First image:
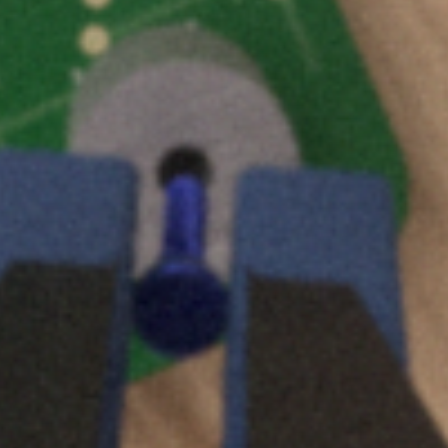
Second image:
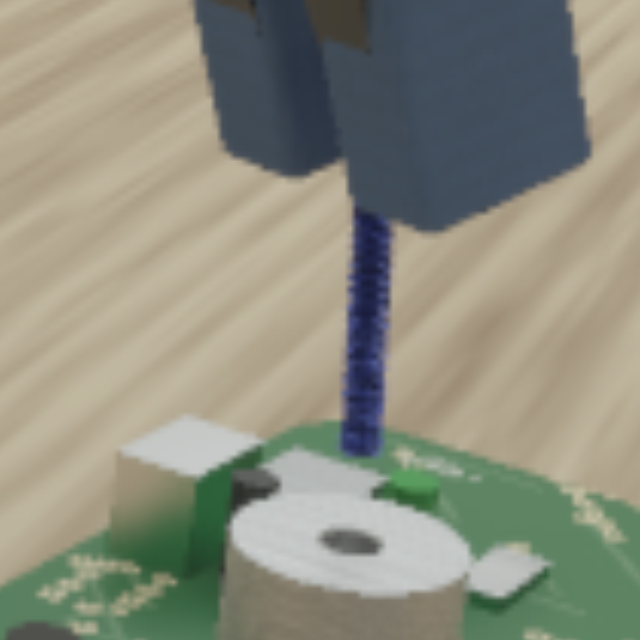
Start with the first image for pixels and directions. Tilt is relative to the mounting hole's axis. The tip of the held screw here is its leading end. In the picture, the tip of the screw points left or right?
right
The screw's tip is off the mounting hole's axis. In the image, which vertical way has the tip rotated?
Up
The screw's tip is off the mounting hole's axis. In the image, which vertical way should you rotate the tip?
Down
